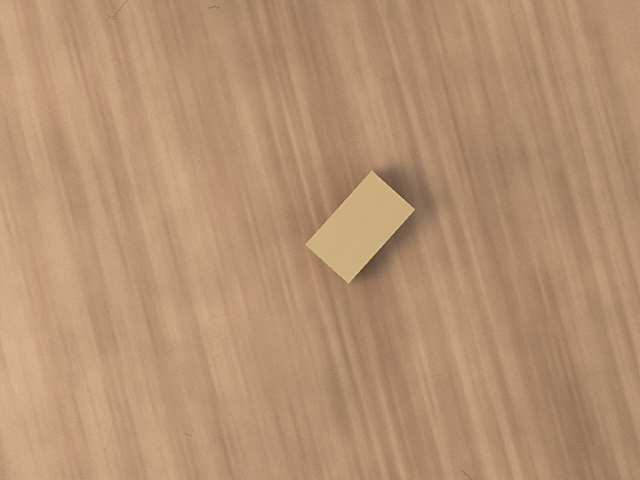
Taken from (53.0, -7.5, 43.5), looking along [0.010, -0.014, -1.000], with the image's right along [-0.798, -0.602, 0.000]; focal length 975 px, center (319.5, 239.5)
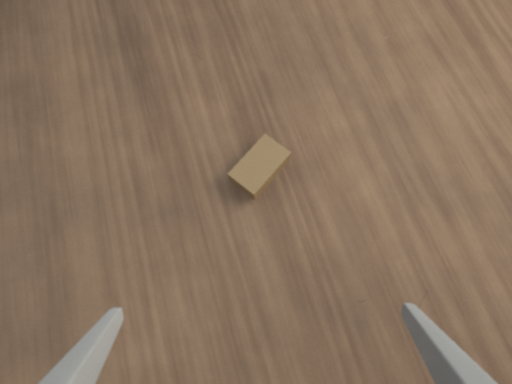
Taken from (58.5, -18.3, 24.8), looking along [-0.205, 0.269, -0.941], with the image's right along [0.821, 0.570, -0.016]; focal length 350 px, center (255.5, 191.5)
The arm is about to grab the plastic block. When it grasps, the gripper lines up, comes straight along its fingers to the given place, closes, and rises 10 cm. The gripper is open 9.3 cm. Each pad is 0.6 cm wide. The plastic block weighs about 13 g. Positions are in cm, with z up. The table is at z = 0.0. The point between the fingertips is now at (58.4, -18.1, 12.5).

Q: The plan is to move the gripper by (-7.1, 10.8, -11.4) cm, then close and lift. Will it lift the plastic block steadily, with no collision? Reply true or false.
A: false
